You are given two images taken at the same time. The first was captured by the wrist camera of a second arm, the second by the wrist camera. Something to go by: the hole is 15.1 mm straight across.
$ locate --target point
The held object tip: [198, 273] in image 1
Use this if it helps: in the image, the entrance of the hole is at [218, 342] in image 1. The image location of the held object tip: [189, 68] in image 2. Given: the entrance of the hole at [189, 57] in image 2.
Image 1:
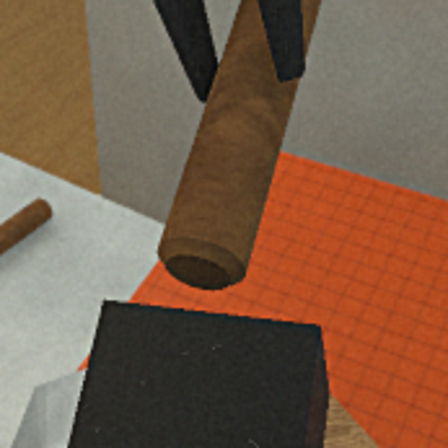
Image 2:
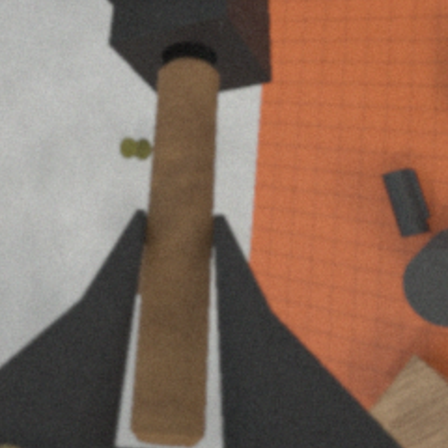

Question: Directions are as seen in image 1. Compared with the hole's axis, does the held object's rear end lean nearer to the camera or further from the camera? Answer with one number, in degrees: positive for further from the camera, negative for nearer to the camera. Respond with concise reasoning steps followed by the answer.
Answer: Tip at [198, 273]
50 mm back along its center line: [267, 44]
If it were straight, that would be at [247, 25]
The difference has a component of 14.3 px further from the camera
At about 3.39 px/mm, that's 14.3 / 3.39 = 4.2 mm
Its rear end leans asin(4.2 / 50) = 5° that way, so its tip points nearer to the camera
Final answer: 5

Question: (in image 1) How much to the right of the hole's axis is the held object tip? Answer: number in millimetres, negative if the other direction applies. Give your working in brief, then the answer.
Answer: Tip at [198, 273], hole at [218, 342]
Gap along the axis ≈ 8.7 mm
Pushed straight in, it lands at [187, 323]
Its miss has a component of 33.6 px to the left
Scale that way ≈ 6.3 px/mm
Offset = 33.6 / 6.3 = 5.3 mm
Final answer: -5.3

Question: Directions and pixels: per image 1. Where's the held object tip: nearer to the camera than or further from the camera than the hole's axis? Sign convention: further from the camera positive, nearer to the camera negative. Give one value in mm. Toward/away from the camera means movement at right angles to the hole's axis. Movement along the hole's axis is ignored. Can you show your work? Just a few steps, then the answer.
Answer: Image 1: tip at [198, 273], hole at [218, 342]
Image 2: tip at [189, 68], hole at [189, 57]
Let g be the gap along the axis, d the offset away from image 1's camera, and s the offset to the right in image 1
s ≈ -5.3 mm
In image 1 it looks 10.2 mm out along the axis: 0.95 g - 0.32 d - 0.01 s = 10.2
In image 2 it looks 2.7 mm out along the axis: 0.83 g + 0.43 d + 0.35 s = 2.7
Solving: g = 8.6 mm, d = -6.1 mm
Final answer: -6.1

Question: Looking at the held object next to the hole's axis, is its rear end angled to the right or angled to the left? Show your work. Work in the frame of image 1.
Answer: Tip at [198, 273]
50 mm back along its center line: [267, 44]
If it were straight, that would be at [247, 25]
The difference has a component of 23.3 px to the right
At about 5.44 px/mm, that's 23.3 / 5.44 = 4.3 mm
Its rear end leans asin(4.3 / 50) = 5° that way, so its tip points to the left
Final answer: right
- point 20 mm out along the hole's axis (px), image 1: [238, 233]
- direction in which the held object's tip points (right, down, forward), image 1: [-0.29, 0.83, -0.48]
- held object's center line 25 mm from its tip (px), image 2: [183, 166]
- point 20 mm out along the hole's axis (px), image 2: [186, 124]
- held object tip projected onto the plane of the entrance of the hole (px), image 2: [190, 39]
